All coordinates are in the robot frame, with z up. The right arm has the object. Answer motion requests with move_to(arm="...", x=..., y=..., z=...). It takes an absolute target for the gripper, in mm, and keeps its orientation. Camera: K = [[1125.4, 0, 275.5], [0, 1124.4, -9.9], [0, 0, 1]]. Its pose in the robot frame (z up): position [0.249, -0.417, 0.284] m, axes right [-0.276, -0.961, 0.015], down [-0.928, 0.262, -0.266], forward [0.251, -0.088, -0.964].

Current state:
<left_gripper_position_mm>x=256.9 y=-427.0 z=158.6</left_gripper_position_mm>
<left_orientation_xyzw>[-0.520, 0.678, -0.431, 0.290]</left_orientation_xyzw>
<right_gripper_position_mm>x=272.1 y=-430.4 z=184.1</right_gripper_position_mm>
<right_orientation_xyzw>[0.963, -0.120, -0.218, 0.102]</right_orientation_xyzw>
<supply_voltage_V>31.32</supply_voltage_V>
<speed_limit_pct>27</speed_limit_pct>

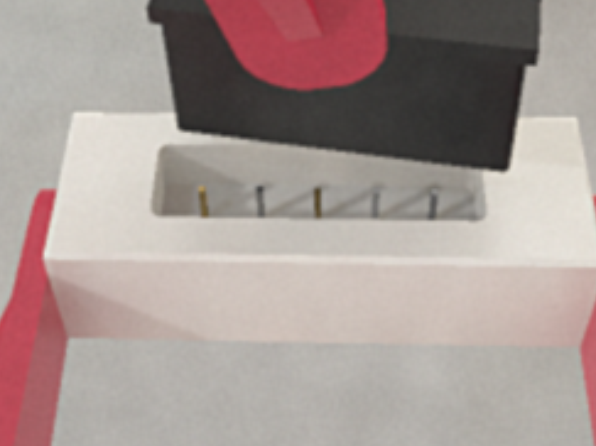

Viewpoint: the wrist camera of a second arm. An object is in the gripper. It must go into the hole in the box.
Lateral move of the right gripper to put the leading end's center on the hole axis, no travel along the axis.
move_to(arm="right", x=270.3, y=-427.0, z=185.5)

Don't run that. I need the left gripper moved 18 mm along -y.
move_to(arm="left", x=256.9, y=-445.0, z=158.6)
